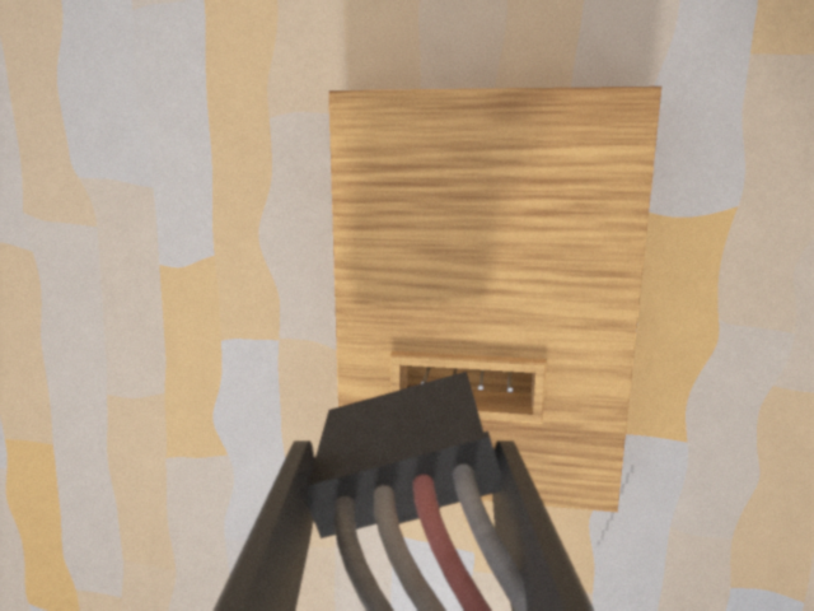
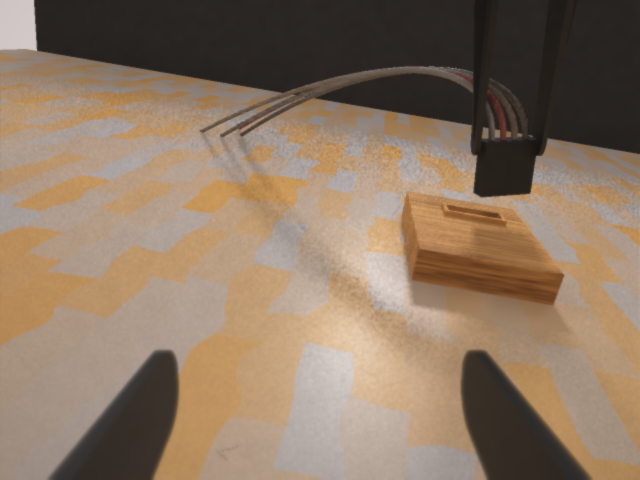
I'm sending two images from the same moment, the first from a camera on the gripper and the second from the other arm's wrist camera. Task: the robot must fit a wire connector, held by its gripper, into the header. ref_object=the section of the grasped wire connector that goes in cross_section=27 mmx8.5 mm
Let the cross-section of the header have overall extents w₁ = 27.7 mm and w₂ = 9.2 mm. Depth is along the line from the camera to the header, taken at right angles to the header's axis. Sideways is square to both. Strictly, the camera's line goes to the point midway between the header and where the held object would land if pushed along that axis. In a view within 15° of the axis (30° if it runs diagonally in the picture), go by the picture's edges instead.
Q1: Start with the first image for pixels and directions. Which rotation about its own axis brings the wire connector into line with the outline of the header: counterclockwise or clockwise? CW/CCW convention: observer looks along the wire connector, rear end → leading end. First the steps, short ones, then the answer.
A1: Across its leading end, its midline runs from (335, 428) to (472, 390)
Matched to the header, that would run from (332, 409) to (474, 409)
So it's rolled about 17° counterclockwise
Answer: Clockwise

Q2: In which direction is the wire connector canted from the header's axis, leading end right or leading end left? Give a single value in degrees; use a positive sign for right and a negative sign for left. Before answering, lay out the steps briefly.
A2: Leading end at (403, 409)
20 mm back along its center line: (403, 462)
If it were straight, that would be at (383, 462)
The difference has a component of 19.5 px right
At about 6.33 px/mm, that's 19.5 / 6.33 = 3.1 mm
Its rear end leans asin(3.1 / 20) = 9° that way, so its leading end points left
Answer: -9

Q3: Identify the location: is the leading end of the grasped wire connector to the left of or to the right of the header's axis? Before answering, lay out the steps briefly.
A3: Leading end at (403, 409), header at (465, 389)
Gap along the axis ≈ 12.0 mm
Pushed straight in, it lands at (412, 385)
Its miss has a component of 52.2 px left
Scale that way ≈ 4.86 px/mm
Offset = 52.2 / 4.86 = 10.7 mm
Answer: Left

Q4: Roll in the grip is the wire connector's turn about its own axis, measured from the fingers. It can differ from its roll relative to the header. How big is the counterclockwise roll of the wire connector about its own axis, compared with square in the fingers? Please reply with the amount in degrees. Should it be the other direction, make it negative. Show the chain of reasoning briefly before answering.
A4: Across its leading end, its midline runs from (335, 428) to (472, 390)
Square in the fingers, that would run from (332, 409) to (474, 409)
So it's rolled about 17° counterclockwise
Answer: 17

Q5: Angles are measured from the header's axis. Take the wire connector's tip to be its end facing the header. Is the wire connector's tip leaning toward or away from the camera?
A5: It's leaning away from the camera.

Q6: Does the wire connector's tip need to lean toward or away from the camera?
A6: It needs to lean toward the camera.
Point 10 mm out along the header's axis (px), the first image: (462, 410)
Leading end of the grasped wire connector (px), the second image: (501, 193)
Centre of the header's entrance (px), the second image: (473, 211)
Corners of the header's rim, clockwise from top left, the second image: (446, 204), (498, 213), (502, 219), (448, 209)
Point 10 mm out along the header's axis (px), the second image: (479, 193)
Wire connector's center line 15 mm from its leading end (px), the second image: (505, 164)
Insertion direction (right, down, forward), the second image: [-0.15, 0.91, 0.38]
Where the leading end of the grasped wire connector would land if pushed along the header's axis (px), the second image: (495, 215)
